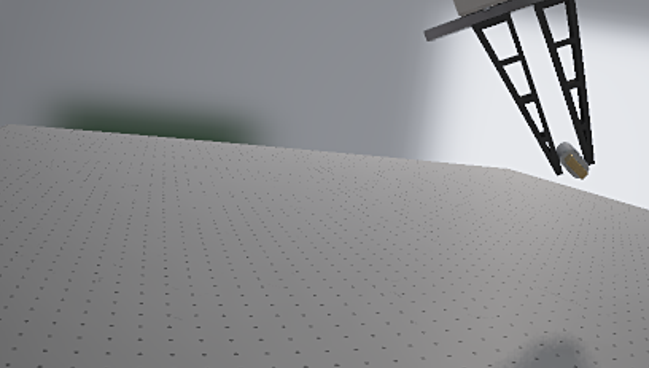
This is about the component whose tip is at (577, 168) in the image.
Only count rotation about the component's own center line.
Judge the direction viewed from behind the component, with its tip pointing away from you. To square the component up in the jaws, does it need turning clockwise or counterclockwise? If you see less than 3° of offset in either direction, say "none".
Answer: Counterclockwise

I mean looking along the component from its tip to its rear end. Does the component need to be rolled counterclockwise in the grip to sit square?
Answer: No

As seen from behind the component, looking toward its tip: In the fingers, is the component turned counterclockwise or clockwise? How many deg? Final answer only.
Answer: Clockwise, 26°
